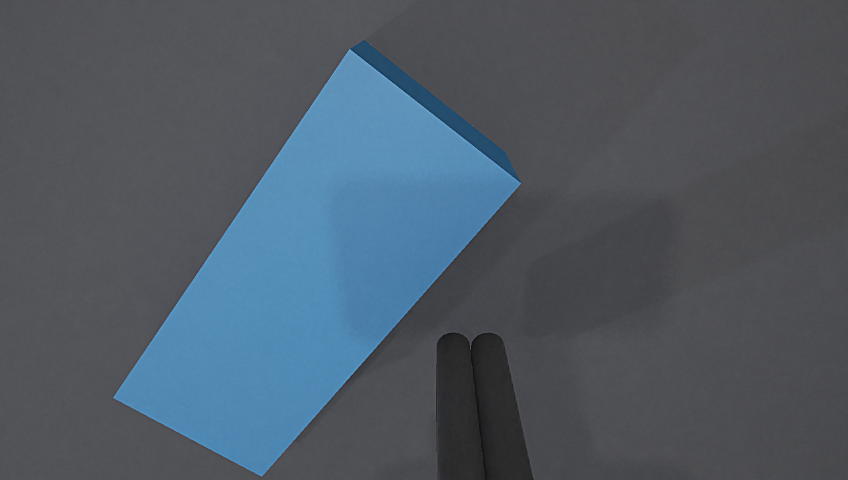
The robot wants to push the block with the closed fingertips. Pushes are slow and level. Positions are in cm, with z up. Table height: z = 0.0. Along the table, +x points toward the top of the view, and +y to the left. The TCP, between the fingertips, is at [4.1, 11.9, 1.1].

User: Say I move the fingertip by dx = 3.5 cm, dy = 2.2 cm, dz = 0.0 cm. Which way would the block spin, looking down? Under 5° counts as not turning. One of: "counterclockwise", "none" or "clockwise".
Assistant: counterclockwise
